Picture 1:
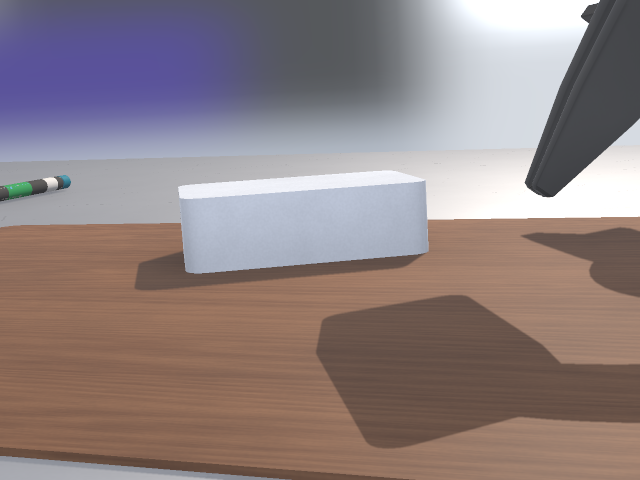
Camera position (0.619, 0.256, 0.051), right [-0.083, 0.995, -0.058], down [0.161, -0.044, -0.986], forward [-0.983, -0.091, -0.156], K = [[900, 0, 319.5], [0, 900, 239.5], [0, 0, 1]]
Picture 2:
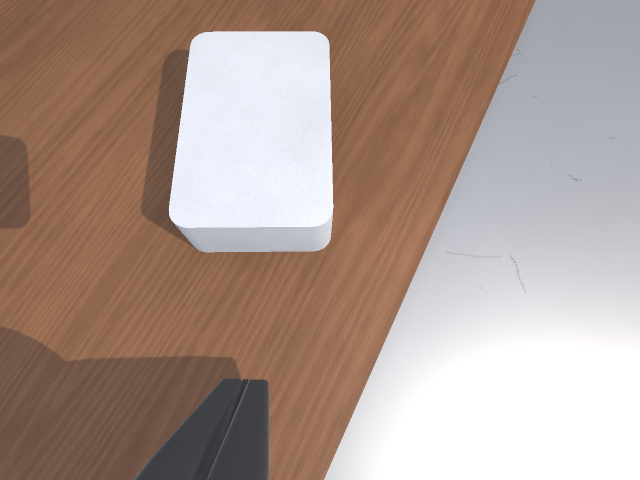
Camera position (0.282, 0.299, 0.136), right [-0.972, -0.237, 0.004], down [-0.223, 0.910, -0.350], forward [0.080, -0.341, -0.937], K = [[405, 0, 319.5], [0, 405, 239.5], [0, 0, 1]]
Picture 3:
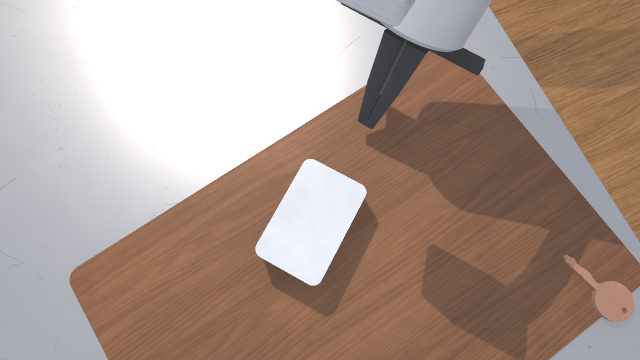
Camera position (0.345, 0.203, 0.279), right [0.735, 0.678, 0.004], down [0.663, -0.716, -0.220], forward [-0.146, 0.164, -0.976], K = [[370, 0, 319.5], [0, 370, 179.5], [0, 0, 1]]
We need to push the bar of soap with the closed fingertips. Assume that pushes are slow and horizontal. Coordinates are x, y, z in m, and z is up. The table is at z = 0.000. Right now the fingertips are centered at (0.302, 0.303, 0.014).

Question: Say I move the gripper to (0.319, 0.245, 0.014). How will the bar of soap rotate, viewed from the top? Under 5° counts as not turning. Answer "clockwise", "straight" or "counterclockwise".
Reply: straight

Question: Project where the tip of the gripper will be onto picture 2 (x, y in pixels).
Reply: (247, 196)
